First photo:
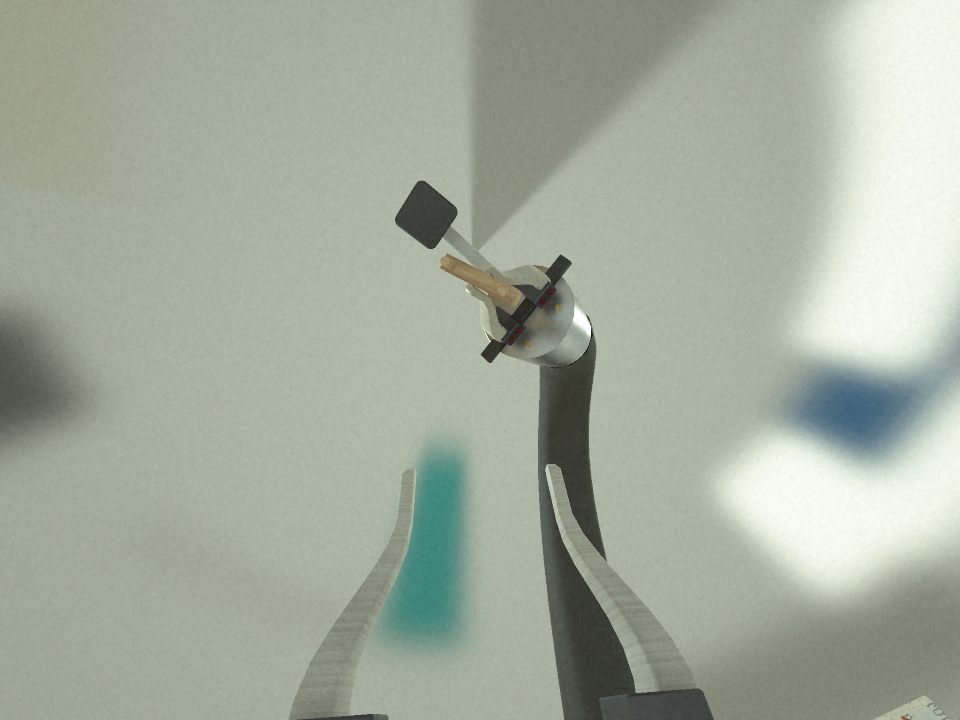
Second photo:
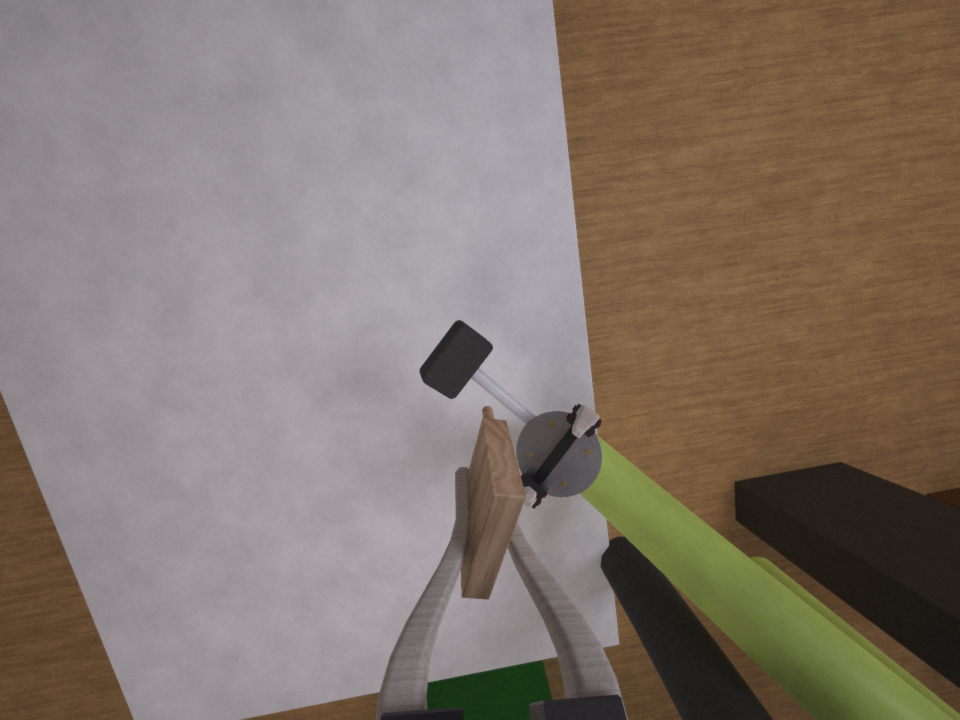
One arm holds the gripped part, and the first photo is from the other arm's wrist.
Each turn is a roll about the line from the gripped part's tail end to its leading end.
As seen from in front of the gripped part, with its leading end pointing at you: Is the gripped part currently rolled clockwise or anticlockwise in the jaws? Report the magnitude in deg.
Anticlockwise, 11 deg
